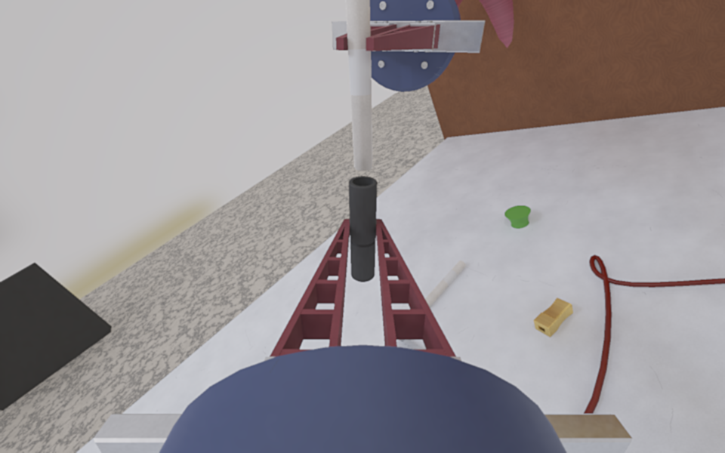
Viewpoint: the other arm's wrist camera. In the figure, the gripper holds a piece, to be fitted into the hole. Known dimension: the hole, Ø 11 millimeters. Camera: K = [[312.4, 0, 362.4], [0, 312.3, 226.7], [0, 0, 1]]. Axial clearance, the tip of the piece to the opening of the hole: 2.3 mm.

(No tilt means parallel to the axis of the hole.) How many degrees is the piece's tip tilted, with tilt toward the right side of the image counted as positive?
2°

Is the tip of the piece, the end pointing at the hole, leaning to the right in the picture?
Yes

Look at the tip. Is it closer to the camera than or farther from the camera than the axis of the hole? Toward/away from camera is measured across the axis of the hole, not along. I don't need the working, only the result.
Farther

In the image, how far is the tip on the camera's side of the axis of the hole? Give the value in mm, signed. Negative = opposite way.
-12

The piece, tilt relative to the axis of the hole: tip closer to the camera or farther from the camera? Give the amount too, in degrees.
1° closer
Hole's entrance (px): (362, 181)
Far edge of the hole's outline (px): (362, 177)
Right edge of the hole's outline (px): (373, 181)
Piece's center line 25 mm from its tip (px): (361, 120)
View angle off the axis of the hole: 66°
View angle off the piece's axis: 69°
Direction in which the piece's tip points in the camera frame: [0.04, 0.85, 0.53]
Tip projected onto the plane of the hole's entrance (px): (363, 172)
